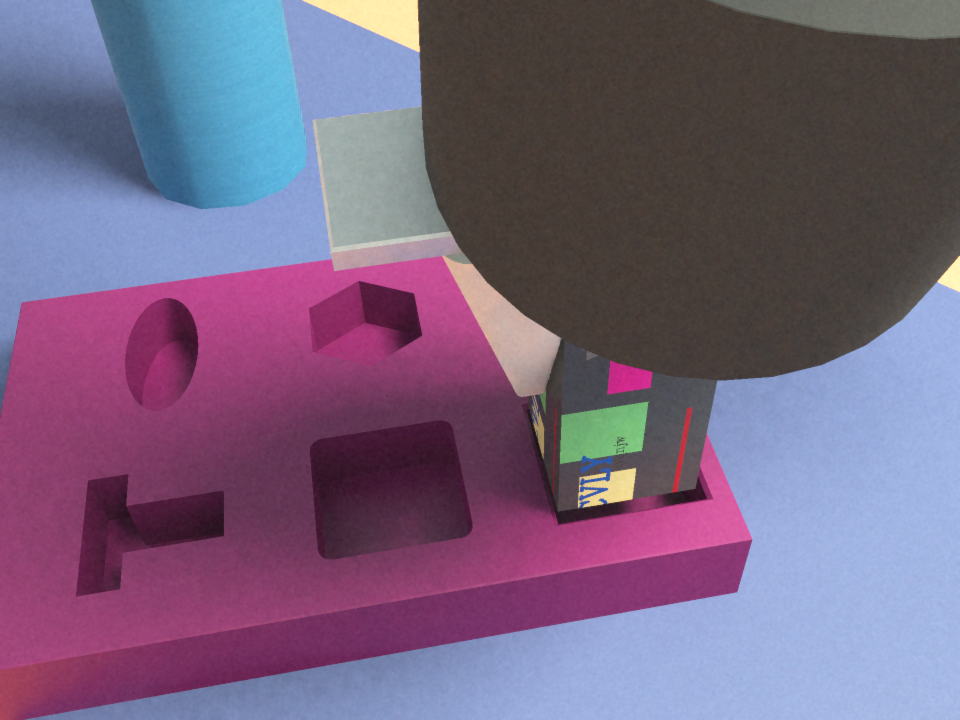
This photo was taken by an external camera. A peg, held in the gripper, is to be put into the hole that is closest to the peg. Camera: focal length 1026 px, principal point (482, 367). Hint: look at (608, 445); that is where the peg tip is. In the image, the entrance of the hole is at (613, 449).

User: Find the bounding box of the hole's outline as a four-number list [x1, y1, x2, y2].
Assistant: [526, 385, 707, 521]
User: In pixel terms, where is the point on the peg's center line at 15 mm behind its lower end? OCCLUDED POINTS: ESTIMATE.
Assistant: (612, 404)
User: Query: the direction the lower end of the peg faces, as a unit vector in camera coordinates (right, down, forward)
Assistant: [0.03, 0.68, 0.73]
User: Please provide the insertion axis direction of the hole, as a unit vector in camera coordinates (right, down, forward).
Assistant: [0.03, 0.68, 0.73]
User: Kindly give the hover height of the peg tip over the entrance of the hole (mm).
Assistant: 2
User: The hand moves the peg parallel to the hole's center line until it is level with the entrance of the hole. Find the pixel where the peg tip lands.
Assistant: (608, 451)
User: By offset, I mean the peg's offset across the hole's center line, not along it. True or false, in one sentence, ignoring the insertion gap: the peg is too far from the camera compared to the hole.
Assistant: False, it is not too far from the camera.
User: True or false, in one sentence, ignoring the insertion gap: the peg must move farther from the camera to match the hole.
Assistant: True, it must move farther from the camera.
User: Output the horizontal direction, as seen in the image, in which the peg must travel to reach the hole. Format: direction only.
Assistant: right
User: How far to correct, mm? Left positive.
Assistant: -1 mm
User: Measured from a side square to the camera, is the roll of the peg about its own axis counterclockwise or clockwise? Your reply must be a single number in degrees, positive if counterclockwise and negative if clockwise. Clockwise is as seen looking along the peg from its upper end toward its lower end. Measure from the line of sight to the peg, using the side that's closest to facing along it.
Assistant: 19.1
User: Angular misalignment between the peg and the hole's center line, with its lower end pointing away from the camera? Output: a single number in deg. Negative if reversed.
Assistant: 0.0
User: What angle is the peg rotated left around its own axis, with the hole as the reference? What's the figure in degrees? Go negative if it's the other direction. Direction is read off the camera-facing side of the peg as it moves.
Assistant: 0.1
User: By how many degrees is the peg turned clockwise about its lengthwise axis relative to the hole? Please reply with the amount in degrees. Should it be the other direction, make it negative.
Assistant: 0.1
